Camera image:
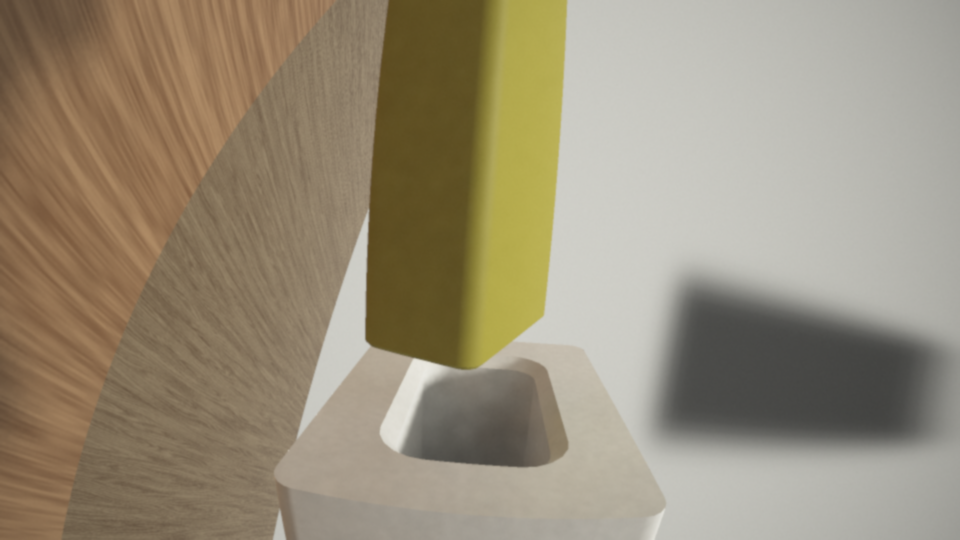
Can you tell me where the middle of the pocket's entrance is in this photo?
[477, 395]
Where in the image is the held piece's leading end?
[466, 329]
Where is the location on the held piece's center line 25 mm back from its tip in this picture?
[486, 55]
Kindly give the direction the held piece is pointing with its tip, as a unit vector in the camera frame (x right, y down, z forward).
[-0.07, 0.98, 0.16]
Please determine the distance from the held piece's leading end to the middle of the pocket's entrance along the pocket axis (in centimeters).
0.73 cm
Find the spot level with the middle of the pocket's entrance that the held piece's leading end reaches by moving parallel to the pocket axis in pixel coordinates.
[461, 400]
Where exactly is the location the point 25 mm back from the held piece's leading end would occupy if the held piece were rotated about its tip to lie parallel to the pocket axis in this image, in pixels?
[486, 55]
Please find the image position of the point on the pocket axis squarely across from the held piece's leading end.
[483, 326]
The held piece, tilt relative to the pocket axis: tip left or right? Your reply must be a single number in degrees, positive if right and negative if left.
0.0
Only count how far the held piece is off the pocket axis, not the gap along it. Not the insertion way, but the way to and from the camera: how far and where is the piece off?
1.4 mm too close to the camera
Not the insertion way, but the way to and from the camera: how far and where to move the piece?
1.4 mm farther from the camera
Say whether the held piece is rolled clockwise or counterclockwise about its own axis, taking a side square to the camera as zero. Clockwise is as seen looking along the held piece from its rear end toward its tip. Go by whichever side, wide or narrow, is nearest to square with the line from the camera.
Clockwise
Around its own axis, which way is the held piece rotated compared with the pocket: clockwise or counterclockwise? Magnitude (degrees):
Clockwise, 21.8°
